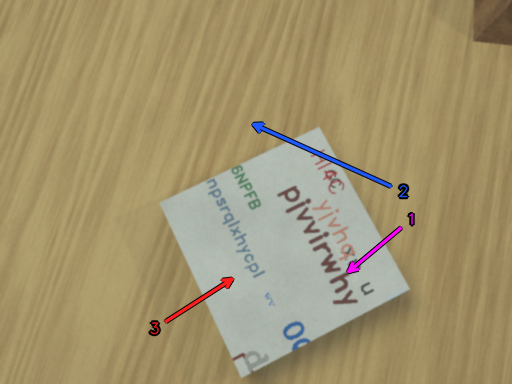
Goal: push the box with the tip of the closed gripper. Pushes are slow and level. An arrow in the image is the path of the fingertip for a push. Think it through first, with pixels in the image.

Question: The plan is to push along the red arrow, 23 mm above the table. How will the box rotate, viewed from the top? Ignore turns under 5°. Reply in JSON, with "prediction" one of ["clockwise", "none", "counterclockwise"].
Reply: Center of mass: [281, 248]
Path: [166, 321] to [231, 279]
The line of the push goes through the center of mass.
That leaves almost no lever to turn it.
Answer: {"prediction": "none"}
